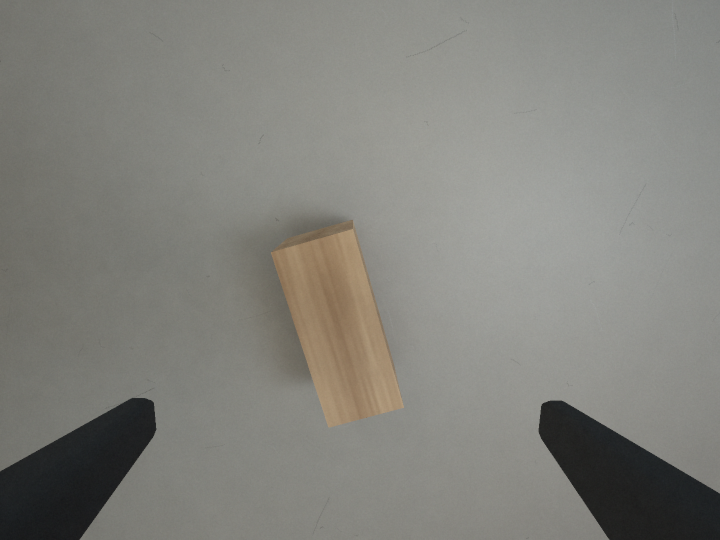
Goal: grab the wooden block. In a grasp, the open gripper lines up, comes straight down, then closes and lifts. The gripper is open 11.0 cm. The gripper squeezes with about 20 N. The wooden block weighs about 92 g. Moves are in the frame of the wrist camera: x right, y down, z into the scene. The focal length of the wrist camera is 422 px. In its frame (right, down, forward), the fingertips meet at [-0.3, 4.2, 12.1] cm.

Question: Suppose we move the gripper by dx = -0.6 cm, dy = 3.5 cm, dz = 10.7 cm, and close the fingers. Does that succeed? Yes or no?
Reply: No
